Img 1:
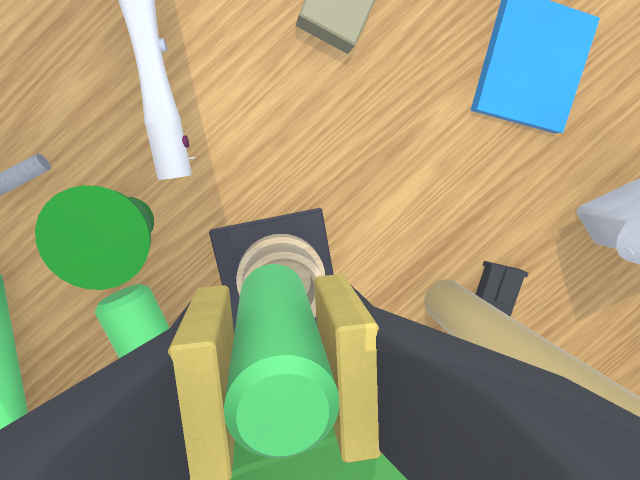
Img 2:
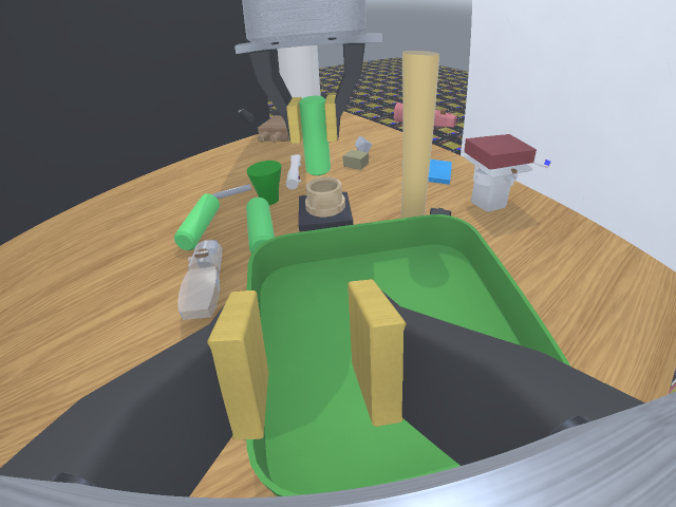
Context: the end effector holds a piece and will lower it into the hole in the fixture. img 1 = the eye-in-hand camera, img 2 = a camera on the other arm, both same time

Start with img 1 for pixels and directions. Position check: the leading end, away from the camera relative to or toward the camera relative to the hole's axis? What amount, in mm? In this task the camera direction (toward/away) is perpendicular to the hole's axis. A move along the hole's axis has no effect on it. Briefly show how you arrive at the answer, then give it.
Img 1: leading end at (272, 292), hole at (283, 293)
Img 2: leading end at (318, 171), hole at (323, 184)
Let g be the gap along the axis, d the offset away from img 1's camera, and s the offset to the right in img 1
s ≈ -3.2 mm
In img 1 it looks -0.8 mm out along the axis: 0.34 g + 0.94 d + 0.03 s = -0.8
In img 2 it looks 10.2 mm out along the axis: 0.88 g - 0.47 d - 0.03 s = 10.2
Solving: g = 9.3 mm, d = -4.1 mm
=> 4.1 mm toward

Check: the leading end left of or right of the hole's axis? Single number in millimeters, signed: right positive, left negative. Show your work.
Leading end at (272, 292), hole at (283, 293)
Gap along the axis ≈ 9.3 mm
Pushed straight in, it lands at (272, 282)
Its miss has a component of 10.3 px left
Scale that way ≈ 3.22 px/mm
Offset = 10.3 / 3.22 = 3.2 mm
=> -3.2
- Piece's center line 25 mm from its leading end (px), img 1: (276, 329)
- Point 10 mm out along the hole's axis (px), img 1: (285, 305)
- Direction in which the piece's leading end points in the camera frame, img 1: [-0.14, -0.21, 0.97]
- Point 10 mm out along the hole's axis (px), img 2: (322, 172)
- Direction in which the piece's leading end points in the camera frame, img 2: [0.04, 0.78, 0.63]
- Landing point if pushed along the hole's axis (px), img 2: (319, 182)

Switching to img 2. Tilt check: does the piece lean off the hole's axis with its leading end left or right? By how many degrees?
0 deg
